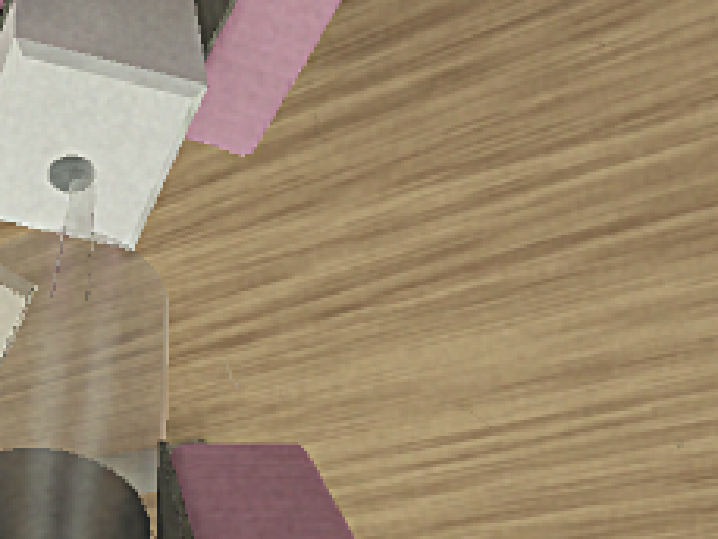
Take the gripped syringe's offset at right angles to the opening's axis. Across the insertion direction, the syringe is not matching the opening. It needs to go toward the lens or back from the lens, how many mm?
Back from the lens, 5 mm.
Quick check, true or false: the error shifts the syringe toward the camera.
True
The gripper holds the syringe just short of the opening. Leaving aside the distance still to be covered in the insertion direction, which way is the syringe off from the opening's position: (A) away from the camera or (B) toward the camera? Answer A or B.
B
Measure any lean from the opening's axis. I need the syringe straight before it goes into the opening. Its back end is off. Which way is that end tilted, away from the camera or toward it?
Toward the camera.
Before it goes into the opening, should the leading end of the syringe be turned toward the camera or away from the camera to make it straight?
toward
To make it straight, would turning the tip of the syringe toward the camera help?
Yes
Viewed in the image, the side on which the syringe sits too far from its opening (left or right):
Right
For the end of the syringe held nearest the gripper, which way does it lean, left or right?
left
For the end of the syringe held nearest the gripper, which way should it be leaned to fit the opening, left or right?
right
